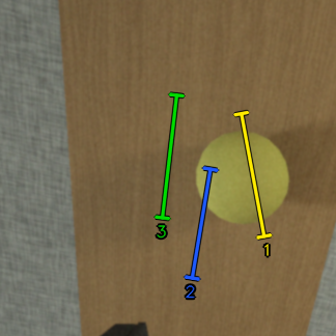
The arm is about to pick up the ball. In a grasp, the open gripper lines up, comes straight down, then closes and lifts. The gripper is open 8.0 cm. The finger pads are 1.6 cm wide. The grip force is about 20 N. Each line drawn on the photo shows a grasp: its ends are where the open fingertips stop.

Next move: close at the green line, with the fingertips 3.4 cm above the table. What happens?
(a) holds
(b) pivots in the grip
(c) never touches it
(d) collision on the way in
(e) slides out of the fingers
c
